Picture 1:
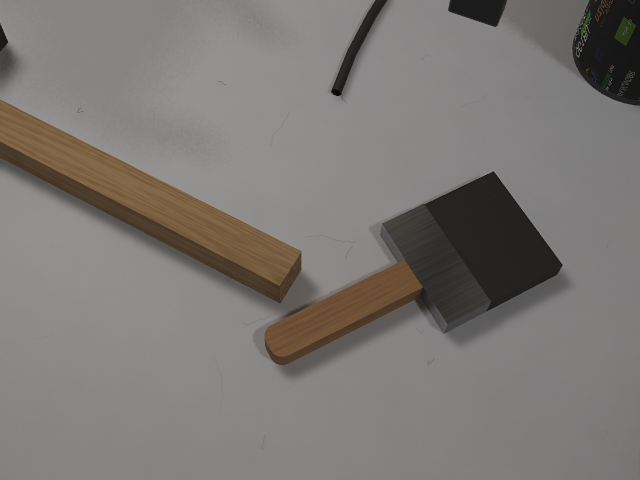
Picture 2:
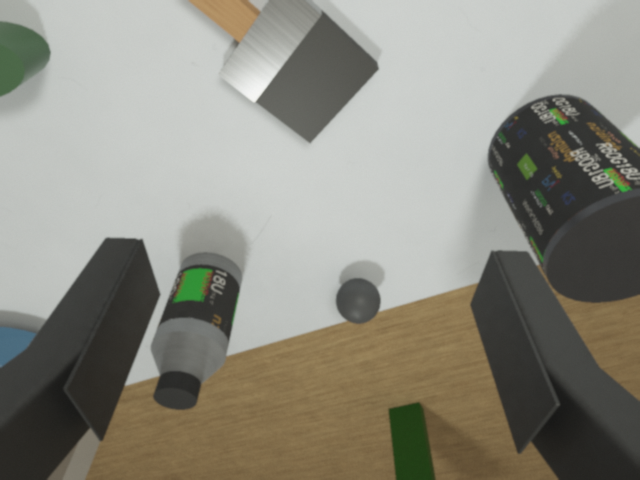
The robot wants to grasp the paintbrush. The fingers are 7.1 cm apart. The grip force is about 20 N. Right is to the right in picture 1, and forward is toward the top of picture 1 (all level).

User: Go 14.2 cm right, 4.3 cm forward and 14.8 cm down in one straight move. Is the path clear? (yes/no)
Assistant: no
